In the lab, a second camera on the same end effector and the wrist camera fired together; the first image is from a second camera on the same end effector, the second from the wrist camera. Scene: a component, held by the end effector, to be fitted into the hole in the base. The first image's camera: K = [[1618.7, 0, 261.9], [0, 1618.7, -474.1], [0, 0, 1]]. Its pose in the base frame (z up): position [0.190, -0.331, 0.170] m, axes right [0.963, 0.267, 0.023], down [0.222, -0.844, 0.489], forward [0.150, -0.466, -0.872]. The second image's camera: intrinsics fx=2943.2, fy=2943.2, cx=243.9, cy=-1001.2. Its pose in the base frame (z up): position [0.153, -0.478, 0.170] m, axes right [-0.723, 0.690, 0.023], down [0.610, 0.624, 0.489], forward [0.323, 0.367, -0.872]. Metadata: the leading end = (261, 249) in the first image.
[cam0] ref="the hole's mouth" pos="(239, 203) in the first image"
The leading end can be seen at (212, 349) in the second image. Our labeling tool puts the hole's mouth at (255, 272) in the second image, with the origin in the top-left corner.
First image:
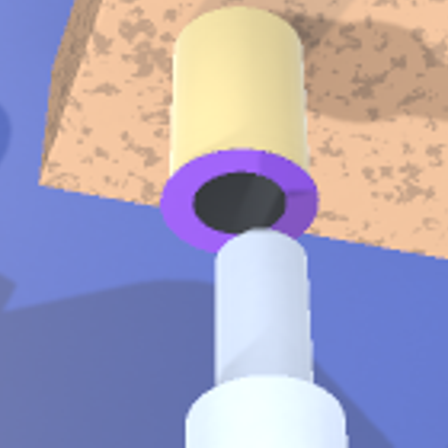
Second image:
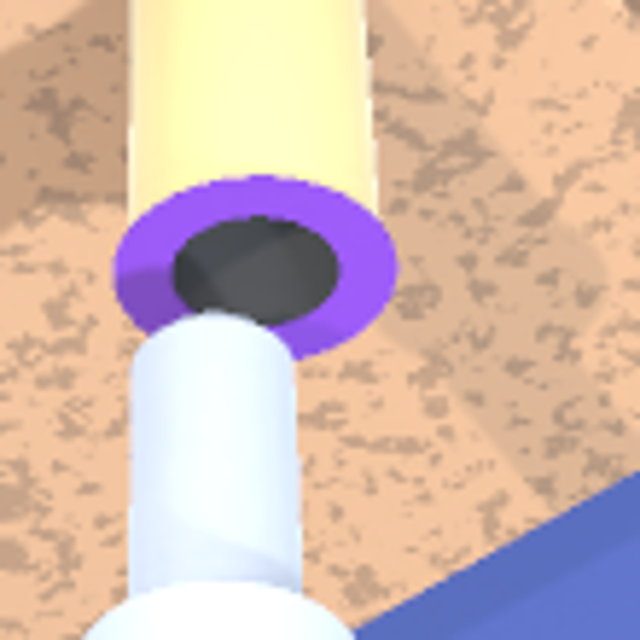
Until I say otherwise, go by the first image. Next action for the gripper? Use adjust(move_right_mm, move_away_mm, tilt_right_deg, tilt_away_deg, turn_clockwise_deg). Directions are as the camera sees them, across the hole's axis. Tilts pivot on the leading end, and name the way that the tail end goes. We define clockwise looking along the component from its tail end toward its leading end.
adjust(-1.3, -1.0, 0, 0, 0)

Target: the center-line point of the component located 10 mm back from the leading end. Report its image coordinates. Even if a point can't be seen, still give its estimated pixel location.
(265, 406)

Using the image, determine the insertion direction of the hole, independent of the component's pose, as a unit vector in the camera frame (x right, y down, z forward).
[-0.02, -0.49, 0.87]

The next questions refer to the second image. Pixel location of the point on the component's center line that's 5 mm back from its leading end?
(214, 486)

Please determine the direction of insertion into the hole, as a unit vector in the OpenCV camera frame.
[-0.02, -0.49, 0.87]

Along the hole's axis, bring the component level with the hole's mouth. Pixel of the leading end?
(211, 283)

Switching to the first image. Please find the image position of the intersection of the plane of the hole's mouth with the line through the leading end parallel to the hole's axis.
(260, 213)
